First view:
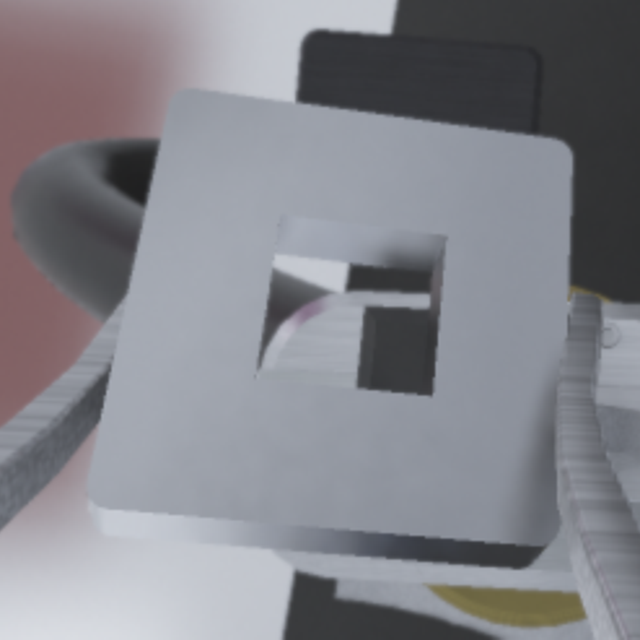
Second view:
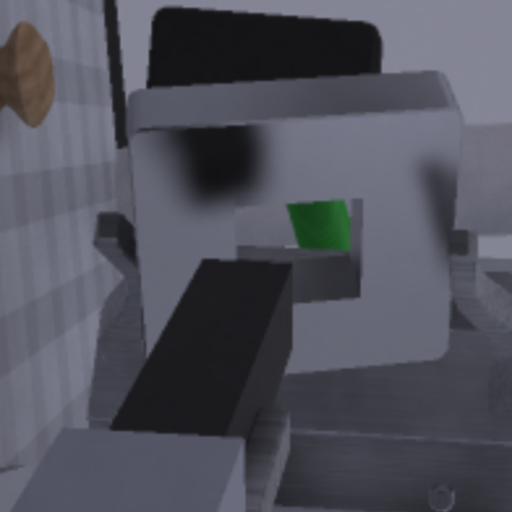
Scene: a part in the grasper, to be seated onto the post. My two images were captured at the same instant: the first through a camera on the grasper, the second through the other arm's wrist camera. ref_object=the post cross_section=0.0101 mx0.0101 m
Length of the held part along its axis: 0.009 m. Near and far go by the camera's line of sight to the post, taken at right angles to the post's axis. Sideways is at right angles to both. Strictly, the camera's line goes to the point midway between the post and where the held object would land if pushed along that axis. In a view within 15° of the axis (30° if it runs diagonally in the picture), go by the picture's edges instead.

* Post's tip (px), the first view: (404, 355)
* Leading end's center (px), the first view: (345, 339)
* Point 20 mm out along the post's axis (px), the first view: (369, 333)
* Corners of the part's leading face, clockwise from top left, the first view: (172, 130), (553, 181), (537, 572), (86, 534)
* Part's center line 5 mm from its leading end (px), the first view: (350, 319)
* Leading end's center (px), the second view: (299, 254)
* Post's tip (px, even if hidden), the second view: (251, 296)
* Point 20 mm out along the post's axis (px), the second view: (279, 232)
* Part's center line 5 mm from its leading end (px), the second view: (294, 229)
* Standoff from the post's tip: 12.8 mm
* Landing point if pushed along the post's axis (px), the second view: (283, 297)
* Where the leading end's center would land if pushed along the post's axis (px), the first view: (369, 352)
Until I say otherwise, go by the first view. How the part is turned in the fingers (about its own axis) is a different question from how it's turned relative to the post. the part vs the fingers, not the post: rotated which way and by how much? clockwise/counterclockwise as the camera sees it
counterclockwise, 2°
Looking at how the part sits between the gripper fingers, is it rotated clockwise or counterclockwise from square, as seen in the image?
Counterclockwise
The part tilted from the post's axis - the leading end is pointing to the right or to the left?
Left
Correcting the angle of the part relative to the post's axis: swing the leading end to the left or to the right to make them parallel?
Right
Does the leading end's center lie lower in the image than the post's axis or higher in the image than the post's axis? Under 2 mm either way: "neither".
neither
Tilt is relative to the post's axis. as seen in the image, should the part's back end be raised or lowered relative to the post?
it should be lowered.
